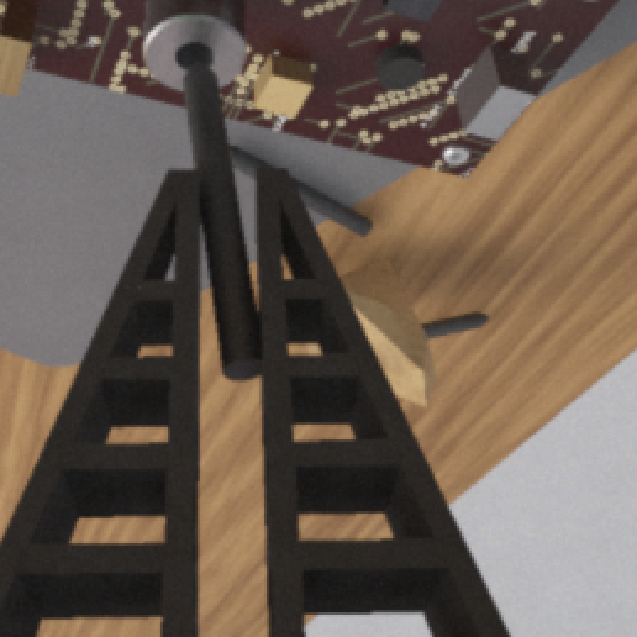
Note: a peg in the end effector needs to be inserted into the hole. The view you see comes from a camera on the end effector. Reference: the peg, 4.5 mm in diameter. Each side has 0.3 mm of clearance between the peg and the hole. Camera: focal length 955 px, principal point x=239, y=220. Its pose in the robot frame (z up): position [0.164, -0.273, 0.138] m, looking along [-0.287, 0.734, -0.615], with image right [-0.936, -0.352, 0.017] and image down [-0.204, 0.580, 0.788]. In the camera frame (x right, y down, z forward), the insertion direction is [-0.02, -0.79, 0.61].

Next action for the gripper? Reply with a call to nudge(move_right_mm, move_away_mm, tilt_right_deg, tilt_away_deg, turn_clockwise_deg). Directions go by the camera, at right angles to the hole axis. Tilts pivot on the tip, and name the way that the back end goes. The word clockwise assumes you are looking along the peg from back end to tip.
nudge(-0.4, -0.4, -7, 0, 0)

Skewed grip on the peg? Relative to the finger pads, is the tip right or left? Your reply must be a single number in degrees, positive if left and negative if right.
6.7

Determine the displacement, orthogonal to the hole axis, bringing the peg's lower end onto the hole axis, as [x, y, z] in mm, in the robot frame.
[0.5, -0.2, 0.0]

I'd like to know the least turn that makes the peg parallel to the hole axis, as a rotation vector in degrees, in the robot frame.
[-2, 6, 0]

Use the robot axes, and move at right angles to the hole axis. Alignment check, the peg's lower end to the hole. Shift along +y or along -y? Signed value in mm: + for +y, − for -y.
-0.2
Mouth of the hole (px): x=194, y=57
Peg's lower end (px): x=197, y=65
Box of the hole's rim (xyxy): [174, 42, 215, 72]
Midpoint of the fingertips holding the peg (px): x=228, y=188
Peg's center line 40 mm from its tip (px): x=239, y=339
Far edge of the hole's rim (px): x=194, y=72
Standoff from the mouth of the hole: 1.1 mm
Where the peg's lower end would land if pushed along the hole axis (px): x=197, y=59
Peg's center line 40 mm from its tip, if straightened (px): x=193, y=340
